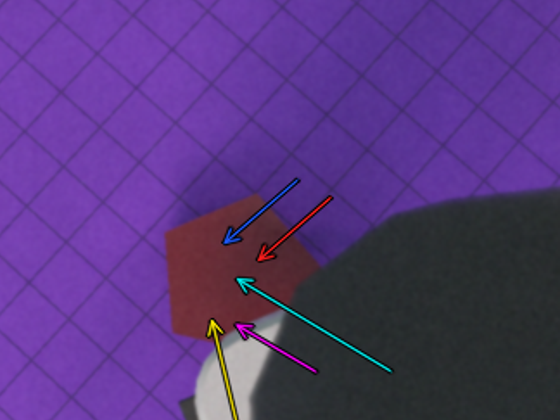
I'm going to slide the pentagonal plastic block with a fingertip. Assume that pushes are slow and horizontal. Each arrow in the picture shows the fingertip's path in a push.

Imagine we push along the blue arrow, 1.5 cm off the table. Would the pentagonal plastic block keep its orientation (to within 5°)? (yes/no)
no
